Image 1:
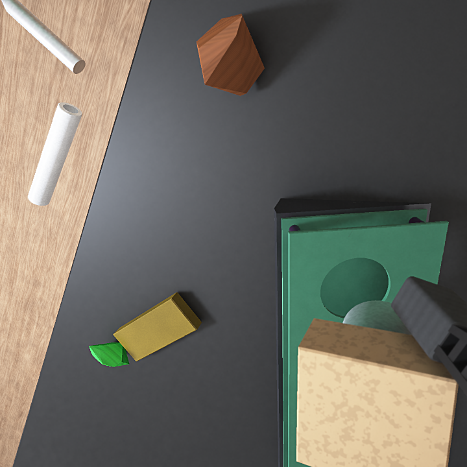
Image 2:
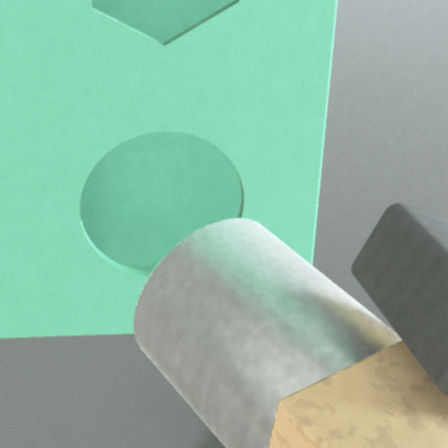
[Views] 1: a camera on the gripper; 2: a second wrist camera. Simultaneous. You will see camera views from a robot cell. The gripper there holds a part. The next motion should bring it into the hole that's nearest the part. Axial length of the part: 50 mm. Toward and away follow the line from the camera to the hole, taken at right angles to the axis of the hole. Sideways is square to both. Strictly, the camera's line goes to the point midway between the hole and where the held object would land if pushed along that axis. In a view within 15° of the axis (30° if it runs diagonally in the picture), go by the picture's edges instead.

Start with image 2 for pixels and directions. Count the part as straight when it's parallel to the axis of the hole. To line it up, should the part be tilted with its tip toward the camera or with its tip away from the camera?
Tilt it 19° with its tip away from the camera.
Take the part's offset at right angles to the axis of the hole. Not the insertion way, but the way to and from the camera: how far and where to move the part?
1.0 mm farther from the camera
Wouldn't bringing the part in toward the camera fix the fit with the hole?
No
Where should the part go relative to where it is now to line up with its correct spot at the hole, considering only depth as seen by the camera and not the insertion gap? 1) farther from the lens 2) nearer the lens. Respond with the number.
1
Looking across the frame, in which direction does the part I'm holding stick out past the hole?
To the right.
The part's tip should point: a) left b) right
b
